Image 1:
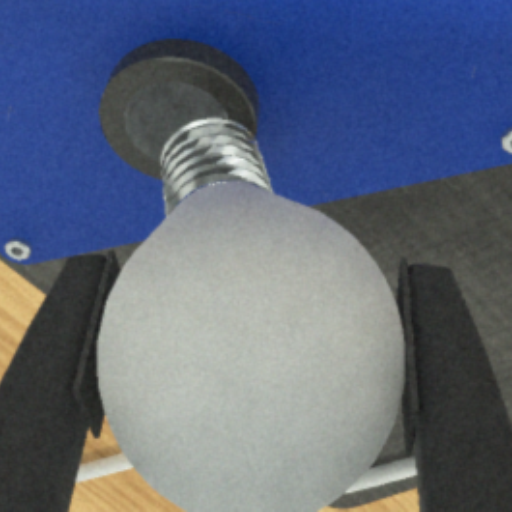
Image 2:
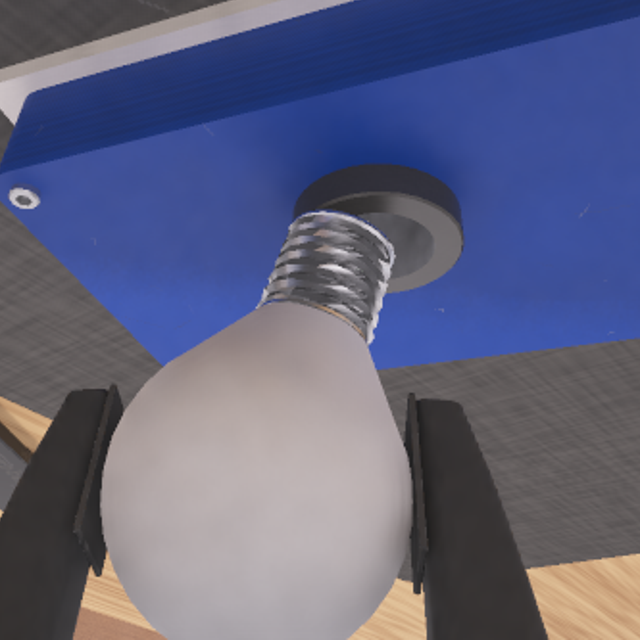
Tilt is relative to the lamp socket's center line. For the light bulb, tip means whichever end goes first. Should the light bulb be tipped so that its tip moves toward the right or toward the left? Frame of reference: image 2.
Its tip should move toward the left.
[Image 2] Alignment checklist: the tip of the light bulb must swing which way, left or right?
left
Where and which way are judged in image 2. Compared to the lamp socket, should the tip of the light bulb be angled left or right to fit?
Left.
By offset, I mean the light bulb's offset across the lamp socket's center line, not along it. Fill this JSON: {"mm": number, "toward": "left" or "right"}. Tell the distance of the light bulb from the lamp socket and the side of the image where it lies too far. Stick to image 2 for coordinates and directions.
{"mm": 5, "toward": "left"}
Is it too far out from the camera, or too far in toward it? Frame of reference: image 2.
Too far in toward the camera, 5 mm.
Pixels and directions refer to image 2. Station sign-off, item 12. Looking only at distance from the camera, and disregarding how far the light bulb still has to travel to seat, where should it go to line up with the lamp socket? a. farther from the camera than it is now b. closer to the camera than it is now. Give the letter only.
a
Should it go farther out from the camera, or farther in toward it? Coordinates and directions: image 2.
Farther out from the camera, 5 mm.
